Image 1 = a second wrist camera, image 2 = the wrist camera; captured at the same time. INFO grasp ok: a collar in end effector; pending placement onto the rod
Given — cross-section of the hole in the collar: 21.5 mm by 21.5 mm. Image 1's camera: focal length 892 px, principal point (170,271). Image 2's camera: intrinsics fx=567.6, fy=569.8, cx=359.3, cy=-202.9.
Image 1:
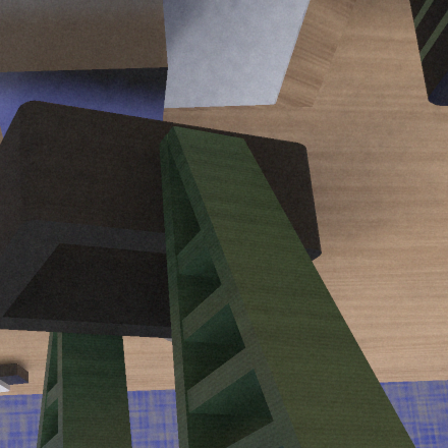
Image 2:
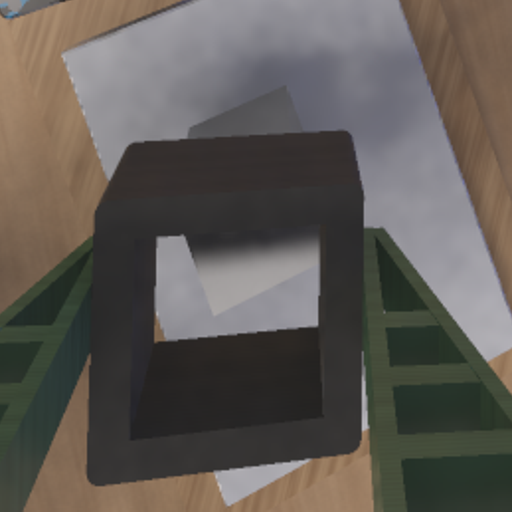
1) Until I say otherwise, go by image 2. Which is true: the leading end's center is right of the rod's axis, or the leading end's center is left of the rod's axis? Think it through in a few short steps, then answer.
Leading end at (239,250), rod at (252,228)
Gap along the axis ≈ 9.5 mm
Pushed straight on, it lands at (242,203)
Its miss has a component of 11.4 px left
Scale that way ≈ 6.76 px/mm
Offset = 11.4 / 6.76 = 1.7 mm
=> left

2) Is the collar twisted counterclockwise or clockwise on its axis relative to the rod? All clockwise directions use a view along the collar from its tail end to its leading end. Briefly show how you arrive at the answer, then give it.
Across its leading end, its midline runs from (121,260) to (351,241)
Matched to the rod, that would run from (128,301) to (345,201)
So it's rolled about 21° clockwise
=> clockwise

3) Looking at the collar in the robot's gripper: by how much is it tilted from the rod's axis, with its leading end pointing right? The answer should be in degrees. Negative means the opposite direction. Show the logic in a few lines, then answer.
Leading end at (239,250)
10 mm back along its center line: (232,315)
If it were straight, that would be at (234,313)
The difference has a component of 2.6 px left
At about 8.78 px/mm, that's 2.6 / 8.78 = 0.3 mm
Its tail end leans asin(0.3 / 10) = 2° that way, so its leading end points right
=> 2

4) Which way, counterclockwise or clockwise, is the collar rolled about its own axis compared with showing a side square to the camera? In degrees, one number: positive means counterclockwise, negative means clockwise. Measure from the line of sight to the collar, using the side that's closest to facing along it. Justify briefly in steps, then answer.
Across its leading end, its midline runs from (121,260) to (351,241)
Square to the camera, that would run from (122,248) to (350,252)
So it's rolled about 5° counterclockwise
=> 5

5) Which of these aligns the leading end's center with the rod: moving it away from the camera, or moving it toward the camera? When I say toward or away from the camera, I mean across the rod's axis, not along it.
away

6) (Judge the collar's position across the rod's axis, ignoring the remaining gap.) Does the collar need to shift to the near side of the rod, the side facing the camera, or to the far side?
far

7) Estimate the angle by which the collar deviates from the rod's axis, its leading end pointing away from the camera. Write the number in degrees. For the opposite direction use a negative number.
-1

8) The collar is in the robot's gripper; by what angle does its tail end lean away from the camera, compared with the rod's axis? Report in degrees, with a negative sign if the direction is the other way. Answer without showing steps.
1
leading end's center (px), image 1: (121,189)
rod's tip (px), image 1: (81,114)
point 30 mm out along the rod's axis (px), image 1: (92,374)
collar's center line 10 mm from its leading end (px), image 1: (126,274)
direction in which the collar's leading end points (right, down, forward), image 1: [-0.07, -0.93, 0.35]
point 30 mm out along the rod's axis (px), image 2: (243,441)
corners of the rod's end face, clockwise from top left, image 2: (170,198), (290,143), (331,257), (213,316)
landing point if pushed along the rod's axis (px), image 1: (116,112)

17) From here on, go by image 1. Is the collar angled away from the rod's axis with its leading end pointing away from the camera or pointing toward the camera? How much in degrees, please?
away, 2°
